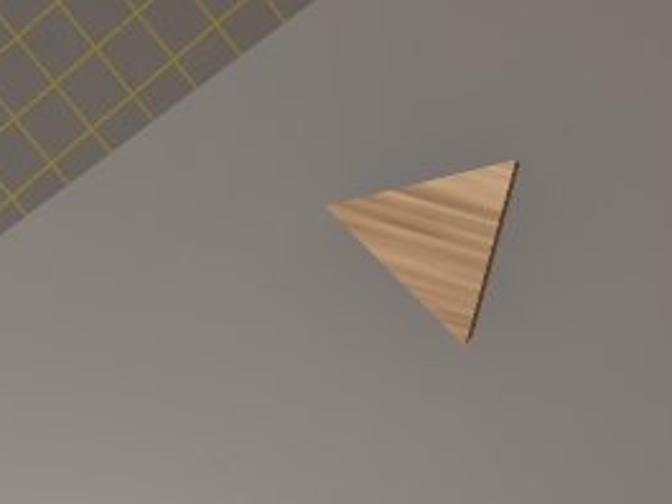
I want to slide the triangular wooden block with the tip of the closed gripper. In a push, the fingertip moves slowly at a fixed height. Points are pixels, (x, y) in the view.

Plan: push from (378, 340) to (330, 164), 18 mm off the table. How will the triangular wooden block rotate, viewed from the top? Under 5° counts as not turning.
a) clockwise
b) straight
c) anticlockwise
a
